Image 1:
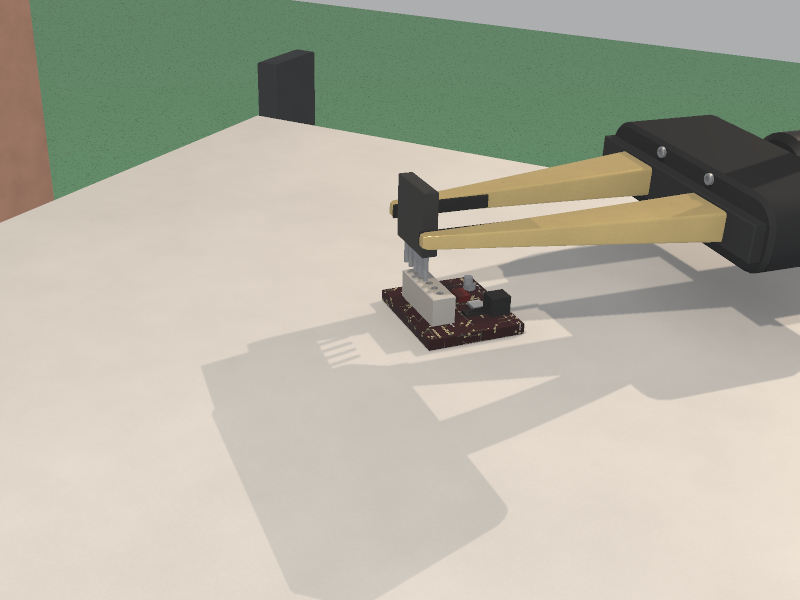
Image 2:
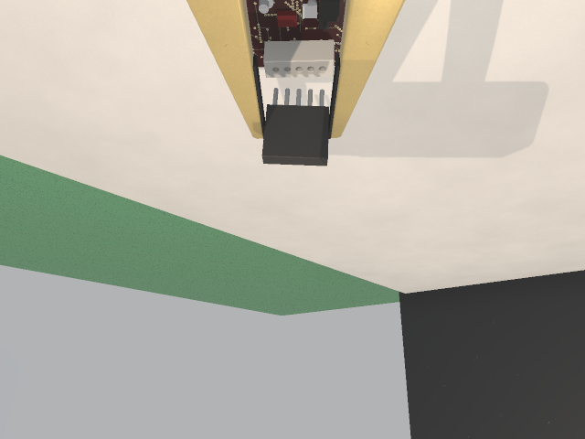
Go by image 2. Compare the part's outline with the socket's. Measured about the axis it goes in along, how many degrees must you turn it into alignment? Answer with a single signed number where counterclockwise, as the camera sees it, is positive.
+2 degrees
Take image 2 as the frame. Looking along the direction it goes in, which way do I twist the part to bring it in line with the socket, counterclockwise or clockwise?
Twist it 2° counterclockwise.
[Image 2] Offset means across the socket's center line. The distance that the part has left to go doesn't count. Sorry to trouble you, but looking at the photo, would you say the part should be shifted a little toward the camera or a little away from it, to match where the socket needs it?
toward
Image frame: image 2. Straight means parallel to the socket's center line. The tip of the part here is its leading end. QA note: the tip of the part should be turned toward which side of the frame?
Left
